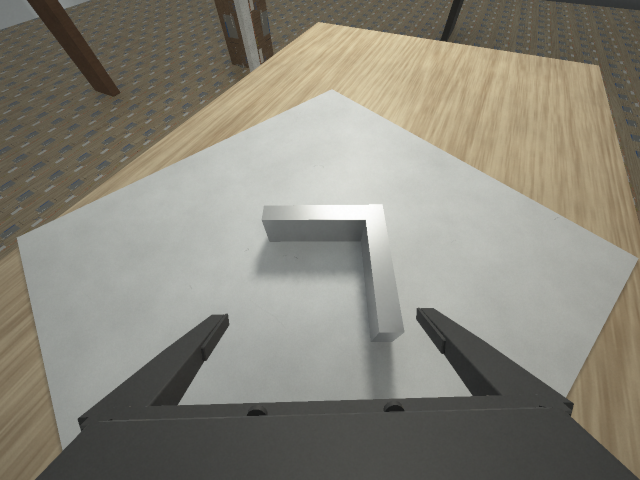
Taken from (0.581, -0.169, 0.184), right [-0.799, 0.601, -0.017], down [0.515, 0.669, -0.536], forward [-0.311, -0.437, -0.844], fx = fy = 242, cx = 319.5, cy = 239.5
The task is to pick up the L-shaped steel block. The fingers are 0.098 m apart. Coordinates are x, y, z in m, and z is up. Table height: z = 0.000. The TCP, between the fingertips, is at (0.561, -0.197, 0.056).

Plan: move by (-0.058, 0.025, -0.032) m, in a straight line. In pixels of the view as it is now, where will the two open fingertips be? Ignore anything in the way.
(341, 308) and (489, 303)

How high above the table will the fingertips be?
0.024 m

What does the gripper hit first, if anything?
Nothing

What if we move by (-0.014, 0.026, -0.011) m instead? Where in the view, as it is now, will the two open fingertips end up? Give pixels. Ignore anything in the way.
(280, 348) and (464, 342)

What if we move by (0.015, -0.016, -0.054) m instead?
(225, 333) and (361, 329)
